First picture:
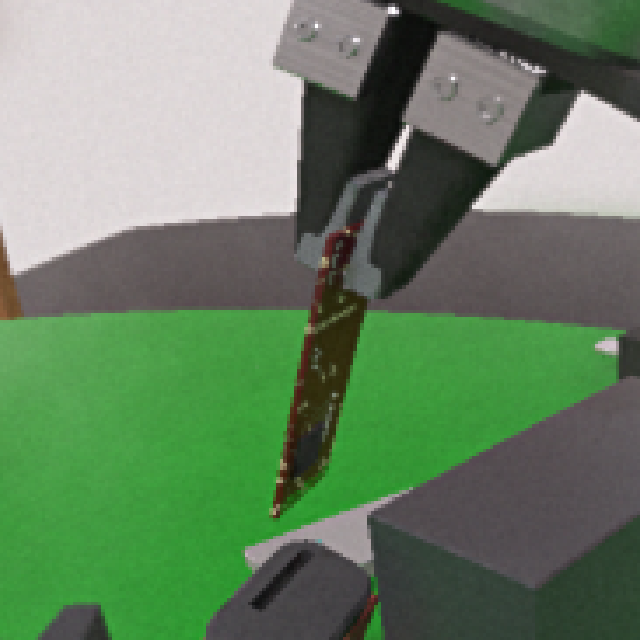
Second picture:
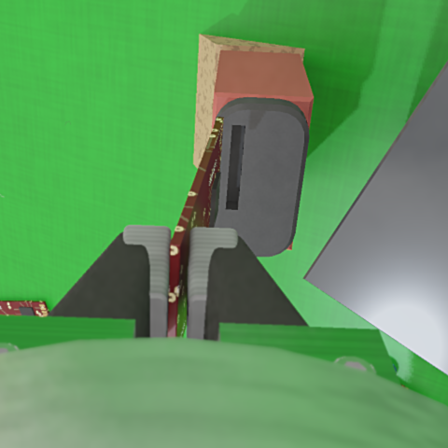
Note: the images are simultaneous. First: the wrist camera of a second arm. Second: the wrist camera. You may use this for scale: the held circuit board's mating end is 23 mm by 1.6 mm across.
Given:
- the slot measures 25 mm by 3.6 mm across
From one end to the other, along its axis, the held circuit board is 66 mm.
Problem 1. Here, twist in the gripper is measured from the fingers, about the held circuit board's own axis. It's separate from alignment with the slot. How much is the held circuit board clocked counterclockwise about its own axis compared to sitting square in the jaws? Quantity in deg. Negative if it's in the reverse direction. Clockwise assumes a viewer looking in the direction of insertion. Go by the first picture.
0
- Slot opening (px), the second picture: (235, 169)
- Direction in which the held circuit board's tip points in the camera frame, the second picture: [0.17, -0.49, 0.85]
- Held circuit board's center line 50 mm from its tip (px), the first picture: (342, 298)

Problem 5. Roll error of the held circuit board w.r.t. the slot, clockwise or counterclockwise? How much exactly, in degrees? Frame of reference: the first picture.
0°
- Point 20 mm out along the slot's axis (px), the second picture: (234, 199)
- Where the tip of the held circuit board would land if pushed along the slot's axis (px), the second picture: (219, 138)
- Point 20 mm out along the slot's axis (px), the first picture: (300, 515)
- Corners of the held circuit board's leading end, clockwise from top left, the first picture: (270, 518), (320, 472), (326, 475), (276, 521)
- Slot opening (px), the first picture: (283, 578)
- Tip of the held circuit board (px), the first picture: (299, 495)
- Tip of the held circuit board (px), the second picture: (217, 162)

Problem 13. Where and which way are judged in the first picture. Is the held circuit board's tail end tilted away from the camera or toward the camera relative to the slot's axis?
Away

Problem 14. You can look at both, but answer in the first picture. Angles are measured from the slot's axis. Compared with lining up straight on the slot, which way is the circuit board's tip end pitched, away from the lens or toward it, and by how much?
Toward the lens, 3°
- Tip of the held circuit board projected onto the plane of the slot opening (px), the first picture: (284, 549)

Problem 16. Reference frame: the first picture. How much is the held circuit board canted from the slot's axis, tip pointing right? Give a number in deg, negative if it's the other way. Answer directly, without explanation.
3

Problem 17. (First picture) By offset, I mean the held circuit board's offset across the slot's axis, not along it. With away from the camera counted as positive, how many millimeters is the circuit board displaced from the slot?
9.7 mm

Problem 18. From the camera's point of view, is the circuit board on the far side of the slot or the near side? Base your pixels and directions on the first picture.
The far side
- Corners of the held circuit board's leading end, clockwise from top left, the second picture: (217, 116), (223, 116), (217, 205), (211, 204)
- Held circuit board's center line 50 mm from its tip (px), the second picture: (187, 260)

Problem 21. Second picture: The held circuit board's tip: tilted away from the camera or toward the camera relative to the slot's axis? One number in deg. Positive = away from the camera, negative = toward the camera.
1

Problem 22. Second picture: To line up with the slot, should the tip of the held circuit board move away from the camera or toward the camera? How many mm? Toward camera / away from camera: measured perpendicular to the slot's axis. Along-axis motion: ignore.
Away, 8.6 mm

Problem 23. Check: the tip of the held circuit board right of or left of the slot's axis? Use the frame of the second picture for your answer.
Left

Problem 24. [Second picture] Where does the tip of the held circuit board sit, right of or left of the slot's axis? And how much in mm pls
Left, 4.7 mm
